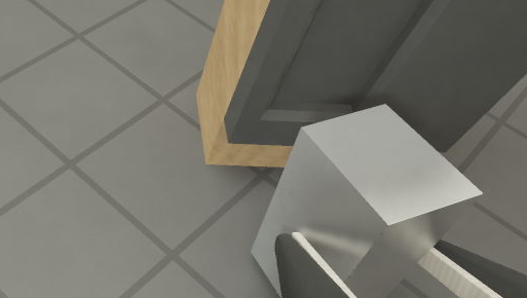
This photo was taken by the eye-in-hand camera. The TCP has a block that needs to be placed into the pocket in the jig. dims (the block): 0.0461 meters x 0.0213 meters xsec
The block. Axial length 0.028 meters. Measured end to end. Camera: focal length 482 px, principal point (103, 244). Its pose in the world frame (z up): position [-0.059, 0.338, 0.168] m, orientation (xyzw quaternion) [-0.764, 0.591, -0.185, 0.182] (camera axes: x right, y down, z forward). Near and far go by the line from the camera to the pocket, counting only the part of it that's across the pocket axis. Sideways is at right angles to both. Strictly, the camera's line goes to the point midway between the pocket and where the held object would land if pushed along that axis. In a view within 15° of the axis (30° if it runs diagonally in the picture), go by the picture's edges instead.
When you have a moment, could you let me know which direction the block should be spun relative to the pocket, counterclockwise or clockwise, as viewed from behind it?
Clockwise
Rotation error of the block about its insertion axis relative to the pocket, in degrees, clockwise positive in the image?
-4
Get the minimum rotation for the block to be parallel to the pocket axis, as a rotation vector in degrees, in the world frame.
[2, -7, -19]
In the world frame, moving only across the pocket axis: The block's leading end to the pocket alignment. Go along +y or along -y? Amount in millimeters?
-y, 3.0 mm
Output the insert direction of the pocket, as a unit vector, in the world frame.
[0.97, 0.24, 0.00]
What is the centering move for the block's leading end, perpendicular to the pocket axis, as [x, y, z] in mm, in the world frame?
[0.7, -3.0, 29.4]
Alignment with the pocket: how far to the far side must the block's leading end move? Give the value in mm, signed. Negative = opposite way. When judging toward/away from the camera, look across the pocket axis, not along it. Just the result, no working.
-21.7
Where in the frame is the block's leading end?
(308, 187)
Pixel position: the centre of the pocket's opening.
(361, 37)
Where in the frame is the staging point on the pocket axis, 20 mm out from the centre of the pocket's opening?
(388, 102)
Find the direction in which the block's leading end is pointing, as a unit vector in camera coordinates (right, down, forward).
[-0.34, -0.76, 0.55]
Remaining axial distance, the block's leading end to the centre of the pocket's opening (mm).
19.3 mm
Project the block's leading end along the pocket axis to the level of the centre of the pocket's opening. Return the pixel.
(293, 130)
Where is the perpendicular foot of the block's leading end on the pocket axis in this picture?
(387, 100)
